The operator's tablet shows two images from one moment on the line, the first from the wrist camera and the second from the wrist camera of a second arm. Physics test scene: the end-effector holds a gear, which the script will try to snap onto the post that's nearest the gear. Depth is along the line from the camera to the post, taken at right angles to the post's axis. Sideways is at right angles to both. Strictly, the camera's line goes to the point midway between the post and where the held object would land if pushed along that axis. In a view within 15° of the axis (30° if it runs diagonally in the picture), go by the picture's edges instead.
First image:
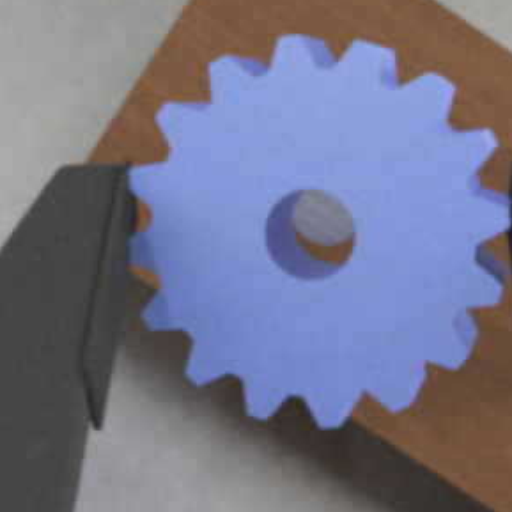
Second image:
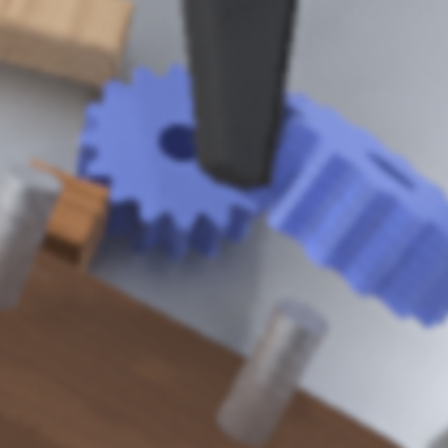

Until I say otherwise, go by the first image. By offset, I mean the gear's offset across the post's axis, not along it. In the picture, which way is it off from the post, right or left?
right
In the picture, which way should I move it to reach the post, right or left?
left
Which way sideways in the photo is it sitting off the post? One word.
right
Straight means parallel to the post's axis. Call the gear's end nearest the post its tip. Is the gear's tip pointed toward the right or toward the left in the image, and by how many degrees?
Toward the right, 11°
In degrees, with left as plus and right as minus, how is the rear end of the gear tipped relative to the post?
+11°
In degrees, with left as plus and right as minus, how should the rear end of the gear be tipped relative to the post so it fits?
-11°
